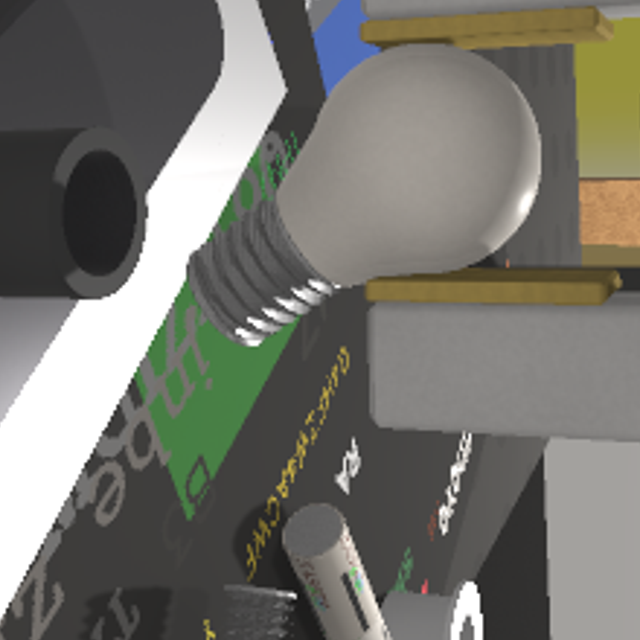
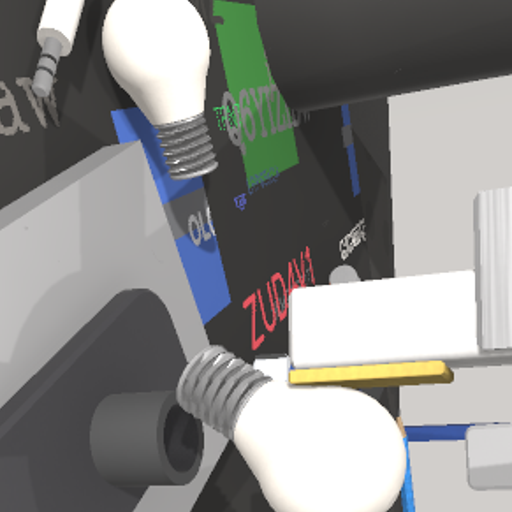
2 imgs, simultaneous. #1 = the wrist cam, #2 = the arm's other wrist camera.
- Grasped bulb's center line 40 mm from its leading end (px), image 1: (498,107)
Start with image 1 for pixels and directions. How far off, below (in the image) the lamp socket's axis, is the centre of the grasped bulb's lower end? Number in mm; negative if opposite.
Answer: 9.8
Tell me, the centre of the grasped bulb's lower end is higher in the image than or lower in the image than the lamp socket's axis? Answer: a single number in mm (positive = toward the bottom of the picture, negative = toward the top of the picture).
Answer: 9.8
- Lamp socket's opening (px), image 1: (101,212)
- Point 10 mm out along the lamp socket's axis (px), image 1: (180,212)
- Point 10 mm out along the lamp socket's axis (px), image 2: (226,436)
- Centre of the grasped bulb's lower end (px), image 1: (223,299)
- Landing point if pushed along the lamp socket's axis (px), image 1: (151,297)
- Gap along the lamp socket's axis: 9.7 mm
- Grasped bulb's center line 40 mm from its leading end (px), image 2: (379,491)
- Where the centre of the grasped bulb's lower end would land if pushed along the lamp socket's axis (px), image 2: (154,379)
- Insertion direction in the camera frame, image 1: [-0.95, 0.02, 0.31]
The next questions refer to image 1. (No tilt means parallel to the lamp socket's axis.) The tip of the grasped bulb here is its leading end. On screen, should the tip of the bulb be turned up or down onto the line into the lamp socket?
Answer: up
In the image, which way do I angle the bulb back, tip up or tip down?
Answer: Tip up
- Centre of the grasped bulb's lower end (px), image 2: (200,376)
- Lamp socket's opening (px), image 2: (181,437)
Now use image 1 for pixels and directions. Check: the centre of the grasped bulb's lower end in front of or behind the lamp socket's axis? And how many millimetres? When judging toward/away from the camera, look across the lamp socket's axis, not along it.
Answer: Behind, 11.1 mm
